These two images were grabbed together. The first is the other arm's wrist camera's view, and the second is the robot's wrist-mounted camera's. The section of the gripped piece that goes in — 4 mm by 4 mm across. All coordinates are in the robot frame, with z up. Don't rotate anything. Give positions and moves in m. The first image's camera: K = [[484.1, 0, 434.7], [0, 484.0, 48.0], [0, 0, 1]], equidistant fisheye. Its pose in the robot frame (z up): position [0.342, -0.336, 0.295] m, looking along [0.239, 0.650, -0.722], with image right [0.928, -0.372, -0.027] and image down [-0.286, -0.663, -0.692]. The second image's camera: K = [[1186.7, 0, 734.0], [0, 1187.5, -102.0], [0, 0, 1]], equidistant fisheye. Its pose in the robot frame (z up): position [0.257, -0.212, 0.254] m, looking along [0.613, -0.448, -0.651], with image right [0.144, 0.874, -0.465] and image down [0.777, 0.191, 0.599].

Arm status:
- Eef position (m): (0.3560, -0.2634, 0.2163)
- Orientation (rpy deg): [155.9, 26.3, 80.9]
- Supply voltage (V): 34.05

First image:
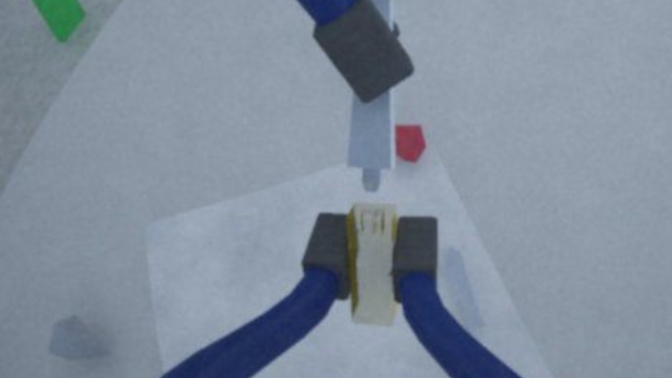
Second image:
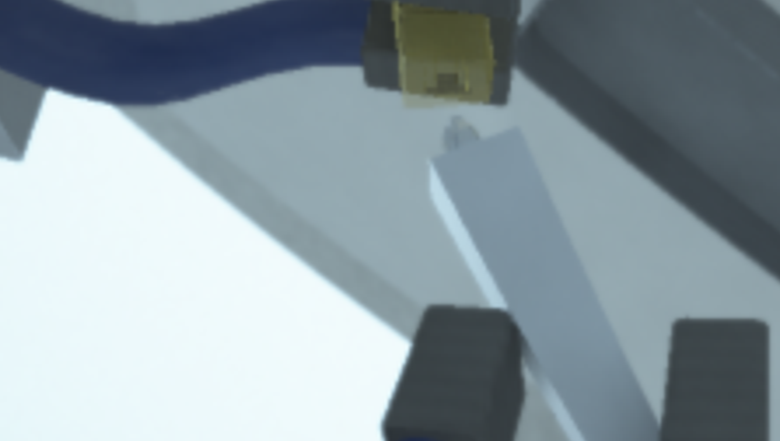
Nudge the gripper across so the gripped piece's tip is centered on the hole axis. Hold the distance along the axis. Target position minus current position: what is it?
(0.0000, -0.0001, 0.0001)
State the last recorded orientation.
[155.9, 26.3, 80.9]
